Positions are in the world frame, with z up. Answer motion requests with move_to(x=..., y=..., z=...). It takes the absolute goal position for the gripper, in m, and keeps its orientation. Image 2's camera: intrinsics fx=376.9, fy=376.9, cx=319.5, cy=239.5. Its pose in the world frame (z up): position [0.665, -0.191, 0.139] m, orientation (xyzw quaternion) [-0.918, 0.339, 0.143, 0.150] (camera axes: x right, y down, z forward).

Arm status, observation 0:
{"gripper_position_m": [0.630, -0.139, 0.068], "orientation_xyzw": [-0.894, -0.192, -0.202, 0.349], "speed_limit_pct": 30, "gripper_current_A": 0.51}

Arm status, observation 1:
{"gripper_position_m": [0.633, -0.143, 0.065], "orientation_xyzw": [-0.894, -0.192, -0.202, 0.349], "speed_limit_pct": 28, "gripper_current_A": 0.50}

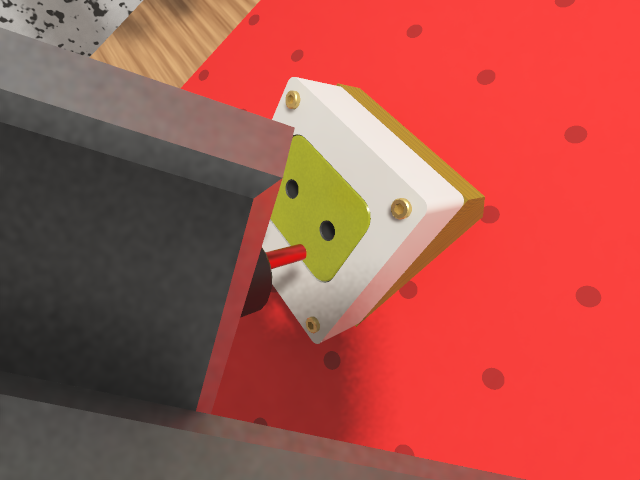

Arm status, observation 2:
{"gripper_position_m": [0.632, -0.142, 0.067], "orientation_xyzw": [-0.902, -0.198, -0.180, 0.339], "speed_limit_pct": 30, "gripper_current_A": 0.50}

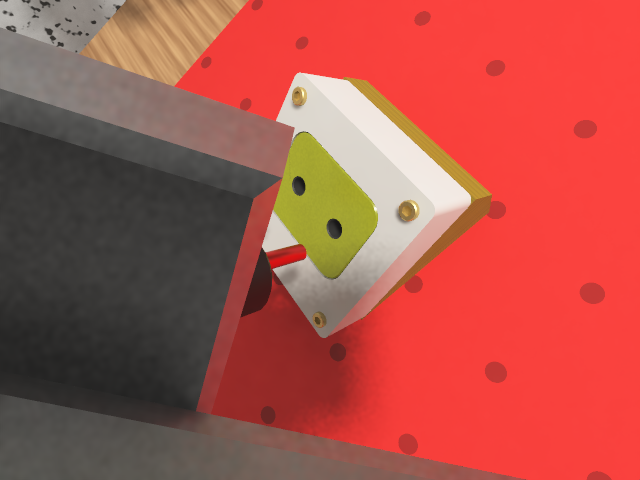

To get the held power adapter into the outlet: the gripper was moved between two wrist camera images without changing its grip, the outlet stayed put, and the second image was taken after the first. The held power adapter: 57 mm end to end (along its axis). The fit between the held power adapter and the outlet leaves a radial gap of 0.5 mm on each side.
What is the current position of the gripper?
[0.632, -0.142, 0.067]

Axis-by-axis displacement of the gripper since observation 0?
[0.002, -0.003, -0.001]

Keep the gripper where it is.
move_to(x=0.632, y=-0.142, z=0.067)
